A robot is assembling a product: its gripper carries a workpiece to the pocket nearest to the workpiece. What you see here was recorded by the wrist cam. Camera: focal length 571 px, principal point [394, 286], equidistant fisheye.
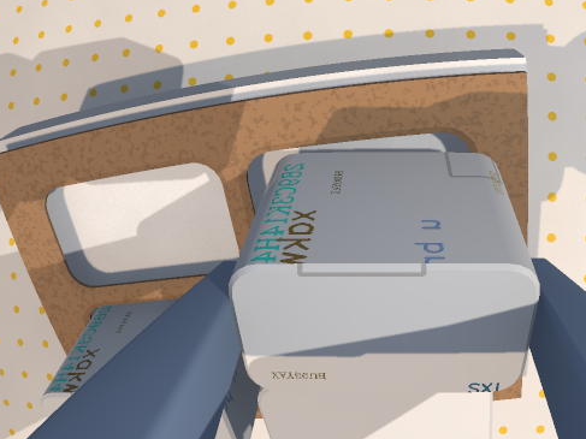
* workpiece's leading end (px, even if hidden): [386, 208]
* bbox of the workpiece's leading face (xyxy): [275, 155, 496, 258]

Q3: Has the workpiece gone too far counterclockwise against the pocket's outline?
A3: No

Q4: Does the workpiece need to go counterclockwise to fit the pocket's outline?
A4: Yes
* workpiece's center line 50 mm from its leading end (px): [384, 337]
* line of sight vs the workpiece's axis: 29°
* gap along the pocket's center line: 3 mm
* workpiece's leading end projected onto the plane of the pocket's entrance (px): [386, 203]
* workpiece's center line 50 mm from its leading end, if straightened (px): [386, 321]
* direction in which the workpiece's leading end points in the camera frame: [0.00, -0.60, 0.80]

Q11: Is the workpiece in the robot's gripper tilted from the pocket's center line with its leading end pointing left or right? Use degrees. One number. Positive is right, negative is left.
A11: 0

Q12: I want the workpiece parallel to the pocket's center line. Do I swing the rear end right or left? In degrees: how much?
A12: 0°

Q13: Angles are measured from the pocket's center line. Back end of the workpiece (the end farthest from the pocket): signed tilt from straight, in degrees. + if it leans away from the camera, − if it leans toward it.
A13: 4°

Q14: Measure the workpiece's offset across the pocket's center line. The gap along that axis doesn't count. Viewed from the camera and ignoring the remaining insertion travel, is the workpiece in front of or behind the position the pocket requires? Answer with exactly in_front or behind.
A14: in_front
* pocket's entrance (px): [361, 204]
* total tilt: 4°
